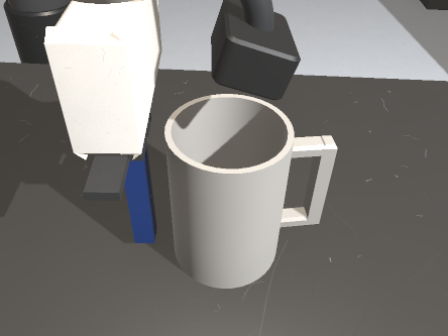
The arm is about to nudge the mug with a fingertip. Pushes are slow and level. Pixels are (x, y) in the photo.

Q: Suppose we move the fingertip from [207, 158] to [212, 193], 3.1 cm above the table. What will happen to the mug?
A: It slides, and turns counterclockwise by about 10° (seen from above).
